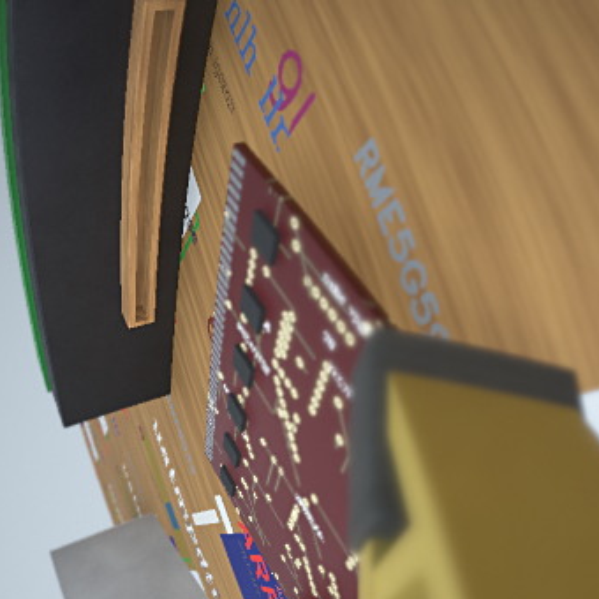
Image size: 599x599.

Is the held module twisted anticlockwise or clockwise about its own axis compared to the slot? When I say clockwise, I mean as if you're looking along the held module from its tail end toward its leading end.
anticlockwise

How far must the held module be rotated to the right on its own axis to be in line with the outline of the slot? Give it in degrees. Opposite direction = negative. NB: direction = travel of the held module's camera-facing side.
3

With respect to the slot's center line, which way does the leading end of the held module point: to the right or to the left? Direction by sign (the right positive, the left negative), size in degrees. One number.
-3

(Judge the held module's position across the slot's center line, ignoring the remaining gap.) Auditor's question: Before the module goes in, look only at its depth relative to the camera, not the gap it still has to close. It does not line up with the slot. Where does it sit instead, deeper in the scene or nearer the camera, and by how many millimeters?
Deeper in the scene, 3 mm

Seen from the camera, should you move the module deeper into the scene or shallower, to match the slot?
Shallower

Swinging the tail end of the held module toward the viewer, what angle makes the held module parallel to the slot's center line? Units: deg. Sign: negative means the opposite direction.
1

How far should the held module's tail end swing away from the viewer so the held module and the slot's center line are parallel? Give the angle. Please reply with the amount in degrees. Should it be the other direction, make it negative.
-1

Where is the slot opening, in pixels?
(146, 191)

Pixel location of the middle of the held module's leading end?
(215, 338)

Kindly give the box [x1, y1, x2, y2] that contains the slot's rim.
[135, 9, 174, 322]

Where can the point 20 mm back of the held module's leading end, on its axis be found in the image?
(264, 420)

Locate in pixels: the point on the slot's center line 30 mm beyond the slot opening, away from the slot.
(190, 274)

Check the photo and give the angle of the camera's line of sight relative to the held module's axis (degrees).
55°

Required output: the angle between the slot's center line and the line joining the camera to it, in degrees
39°

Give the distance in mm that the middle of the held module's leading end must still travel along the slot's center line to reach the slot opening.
45 mm

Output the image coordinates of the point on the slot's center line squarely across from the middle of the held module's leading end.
(217, 325)

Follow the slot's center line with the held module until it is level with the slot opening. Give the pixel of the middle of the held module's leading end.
(145, 203)
